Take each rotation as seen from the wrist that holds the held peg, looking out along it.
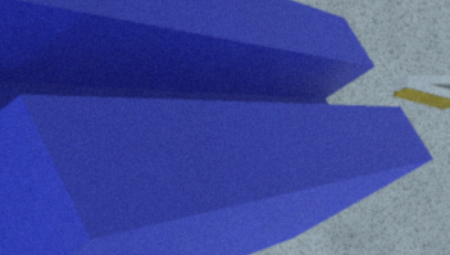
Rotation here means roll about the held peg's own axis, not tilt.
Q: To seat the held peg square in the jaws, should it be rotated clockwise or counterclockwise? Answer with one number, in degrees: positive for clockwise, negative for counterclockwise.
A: 30
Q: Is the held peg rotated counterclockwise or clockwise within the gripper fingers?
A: Counterclockwise
